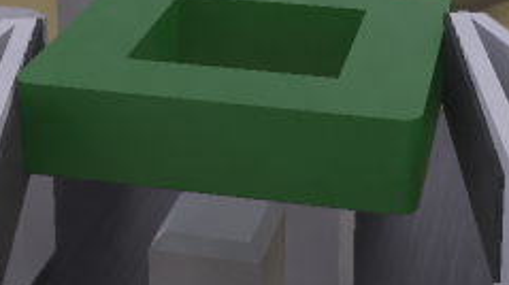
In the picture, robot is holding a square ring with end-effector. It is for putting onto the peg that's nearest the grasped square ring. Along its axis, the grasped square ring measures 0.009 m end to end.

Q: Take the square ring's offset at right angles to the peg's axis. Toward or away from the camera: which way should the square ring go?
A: Away from the camera
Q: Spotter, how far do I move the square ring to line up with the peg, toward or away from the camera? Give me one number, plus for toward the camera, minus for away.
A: -1 mm
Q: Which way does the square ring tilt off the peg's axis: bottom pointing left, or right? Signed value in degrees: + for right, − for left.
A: -1.0
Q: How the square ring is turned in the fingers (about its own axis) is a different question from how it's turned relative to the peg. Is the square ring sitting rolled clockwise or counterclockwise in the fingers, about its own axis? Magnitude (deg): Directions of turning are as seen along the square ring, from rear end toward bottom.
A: 12.4 deg clockwise
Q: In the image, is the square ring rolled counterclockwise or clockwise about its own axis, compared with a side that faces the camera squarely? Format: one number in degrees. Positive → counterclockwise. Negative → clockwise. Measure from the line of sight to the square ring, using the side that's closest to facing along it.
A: -11.4
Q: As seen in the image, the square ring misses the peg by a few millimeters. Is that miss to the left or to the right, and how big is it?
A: To the right, 3 mm
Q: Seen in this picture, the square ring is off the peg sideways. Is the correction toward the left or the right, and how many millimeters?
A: Toward the left, 3 mm
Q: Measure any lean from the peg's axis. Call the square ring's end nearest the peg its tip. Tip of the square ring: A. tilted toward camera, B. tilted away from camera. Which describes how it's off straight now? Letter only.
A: A
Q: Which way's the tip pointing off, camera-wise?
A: Toward the camera.
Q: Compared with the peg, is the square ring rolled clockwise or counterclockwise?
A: counterclockwise
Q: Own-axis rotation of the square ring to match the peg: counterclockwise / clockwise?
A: clockwise
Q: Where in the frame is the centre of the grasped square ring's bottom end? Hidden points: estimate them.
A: (250, 116)
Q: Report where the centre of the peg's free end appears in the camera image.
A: (218, 215)
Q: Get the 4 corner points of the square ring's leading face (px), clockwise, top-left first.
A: (126, 40), (449, 70), (417, 219), (12, 173)
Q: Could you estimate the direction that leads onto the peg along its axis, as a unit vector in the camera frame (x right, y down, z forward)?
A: [0.01, 0.97, 0.25]
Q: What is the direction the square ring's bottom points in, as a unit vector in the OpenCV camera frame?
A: [-0.01, 0.98, 0.20]
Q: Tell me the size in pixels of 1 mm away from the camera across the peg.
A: 4.7
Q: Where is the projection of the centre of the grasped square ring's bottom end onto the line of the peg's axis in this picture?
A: (218, 112)
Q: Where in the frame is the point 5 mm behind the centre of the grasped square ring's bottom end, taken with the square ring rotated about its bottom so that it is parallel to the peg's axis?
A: (250, 72)
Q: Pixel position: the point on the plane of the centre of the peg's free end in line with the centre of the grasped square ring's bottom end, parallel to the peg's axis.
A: (250, 220)
